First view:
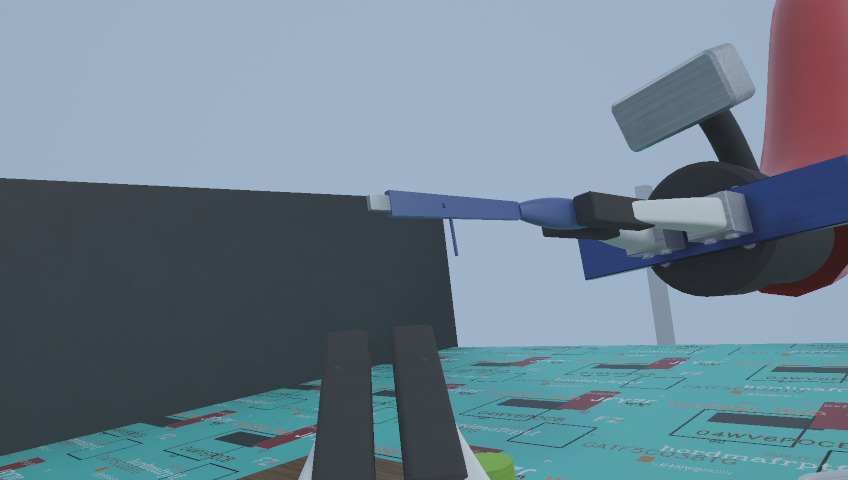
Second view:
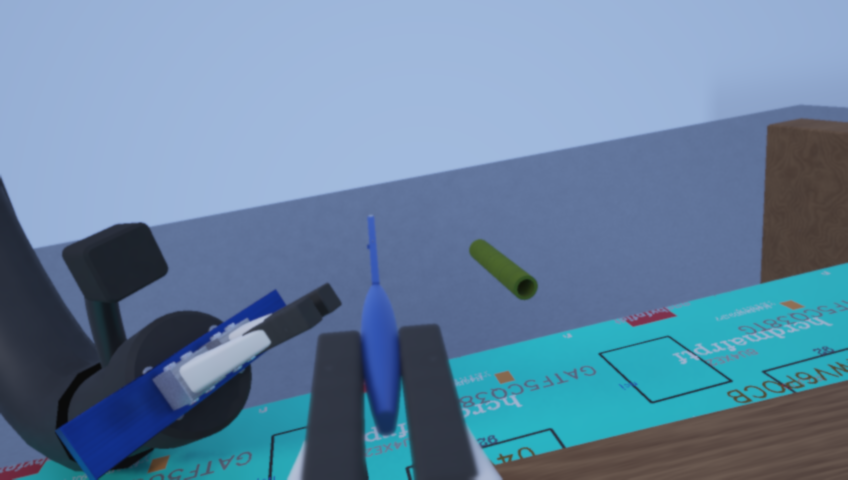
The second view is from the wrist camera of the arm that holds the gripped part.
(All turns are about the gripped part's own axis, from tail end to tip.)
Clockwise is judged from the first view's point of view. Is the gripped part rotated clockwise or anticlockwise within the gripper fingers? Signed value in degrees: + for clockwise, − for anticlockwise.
0
